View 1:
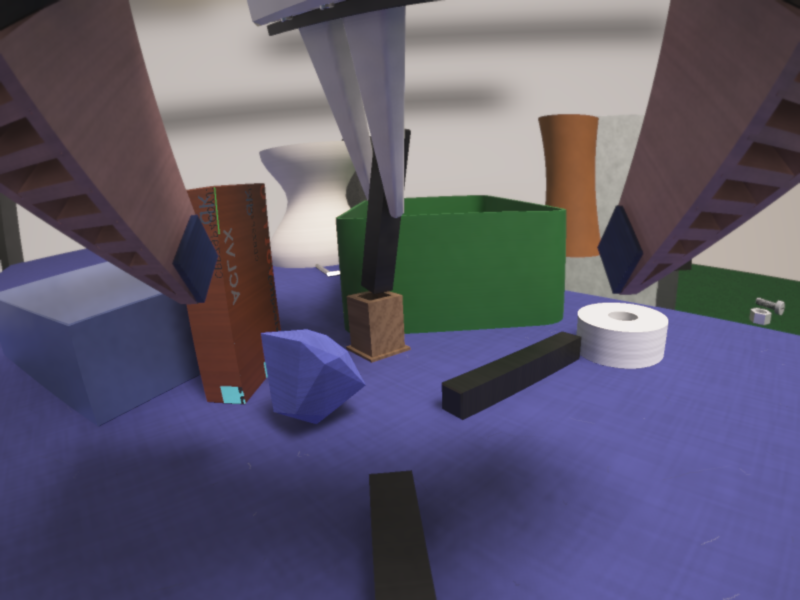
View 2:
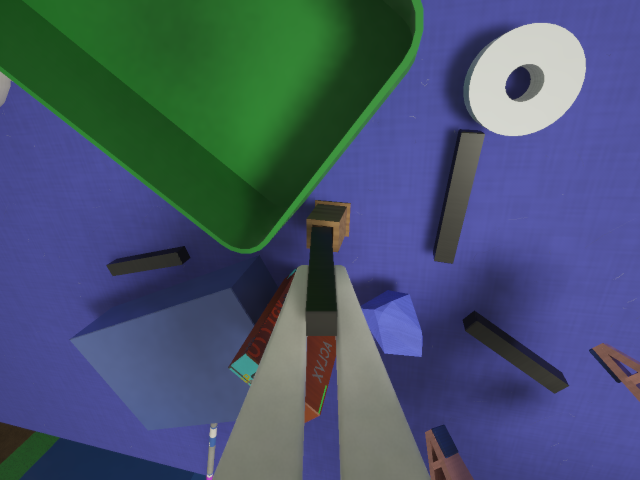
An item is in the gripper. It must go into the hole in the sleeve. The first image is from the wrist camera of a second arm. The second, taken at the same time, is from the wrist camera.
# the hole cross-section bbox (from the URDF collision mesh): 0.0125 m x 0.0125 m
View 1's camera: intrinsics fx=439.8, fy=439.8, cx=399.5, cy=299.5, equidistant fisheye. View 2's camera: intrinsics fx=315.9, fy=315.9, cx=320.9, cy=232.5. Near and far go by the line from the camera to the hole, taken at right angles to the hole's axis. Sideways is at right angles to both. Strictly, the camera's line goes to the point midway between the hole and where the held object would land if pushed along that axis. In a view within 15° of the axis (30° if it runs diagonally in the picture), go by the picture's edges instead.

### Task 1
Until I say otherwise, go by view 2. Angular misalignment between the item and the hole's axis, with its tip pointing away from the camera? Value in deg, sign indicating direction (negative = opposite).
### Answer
7

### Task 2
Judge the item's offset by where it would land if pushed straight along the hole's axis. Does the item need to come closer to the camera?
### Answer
No.

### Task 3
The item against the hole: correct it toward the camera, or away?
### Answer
away
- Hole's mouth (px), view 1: (374, 295)
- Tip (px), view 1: (376, 288)
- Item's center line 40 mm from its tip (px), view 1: (384, 208)
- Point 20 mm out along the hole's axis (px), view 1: (371, 254)
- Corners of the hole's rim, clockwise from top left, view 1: (356, 295), (377, 291), (392, 295), (370, 300)
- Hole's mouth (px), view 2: (322, 235)
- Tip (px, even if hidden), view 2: (321, 235)
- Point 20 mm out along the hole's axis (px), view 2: (313, 251)
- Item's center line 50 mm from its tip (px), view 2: (321, 283)
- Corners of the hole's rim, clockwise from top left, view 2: (312, 224), (333, 227), (332, 246), (312, 243)
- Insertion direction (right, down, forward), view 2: [0.24, -0.41, 0.88]
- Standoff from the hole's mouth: 3 mm
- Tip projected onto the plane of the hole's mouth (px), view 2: (322, 233)
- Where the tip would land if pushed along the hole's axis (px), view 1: (377, 294)
